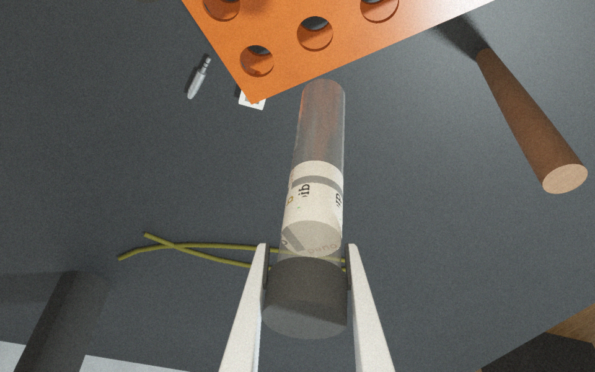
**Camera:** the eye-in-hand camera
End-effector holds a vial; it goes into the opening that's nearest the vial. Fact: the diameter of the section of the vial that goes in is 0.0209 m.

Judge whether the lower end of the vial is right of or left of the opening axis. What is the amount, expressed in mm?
right, 3.4 mm
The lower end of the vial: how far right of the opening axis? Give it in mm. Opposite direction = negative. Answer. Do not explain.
3.4
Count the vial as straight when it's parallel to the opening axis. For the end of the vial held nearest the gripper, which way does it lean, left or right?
left
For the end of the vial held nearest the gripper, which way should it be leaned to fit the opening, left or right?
right
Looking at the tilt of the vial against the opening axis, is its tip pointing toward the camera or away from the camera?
toward
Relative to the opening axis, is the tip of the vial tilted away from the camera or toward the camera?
toward
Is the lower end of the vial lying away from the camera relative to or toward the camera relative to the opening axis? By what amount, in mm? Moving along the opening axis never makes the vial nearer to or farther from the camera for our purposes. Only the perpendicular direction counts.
away, 2.4 mm
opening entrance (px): (314, 34)
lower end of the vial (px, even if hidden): (323, 96)
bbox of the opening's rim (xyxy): [296, 16, 333, 51]
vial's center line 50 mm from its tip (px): (317, 167)
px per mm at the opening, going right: 1.7
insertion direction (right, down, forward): [0.02, -0.70, 0.72]
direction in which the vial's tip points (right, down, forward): [0.09, -0.72, 0.68]
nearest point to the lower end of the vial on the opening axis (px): (316, 92)
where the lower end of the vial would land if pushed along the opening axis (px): (320, 38)
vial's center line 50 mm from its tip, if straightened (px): (326, 164)
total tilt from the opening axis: 5 deg
